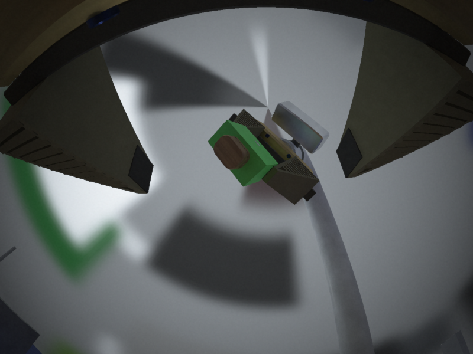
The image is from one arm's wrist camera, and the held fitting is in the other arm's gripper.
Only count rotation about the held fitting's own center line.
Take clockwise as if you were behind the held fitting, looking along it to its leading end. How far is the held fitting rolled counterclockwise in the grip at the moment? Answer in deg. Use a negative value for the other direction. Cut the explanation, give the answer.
5

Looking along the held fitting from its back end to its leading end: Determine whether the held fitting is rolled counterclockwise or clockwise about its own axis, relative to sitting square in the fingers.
Counterclockwise

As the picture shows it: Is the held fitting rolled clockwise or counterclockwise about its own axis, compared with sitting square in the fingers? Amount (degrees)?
5 degrees clockwise
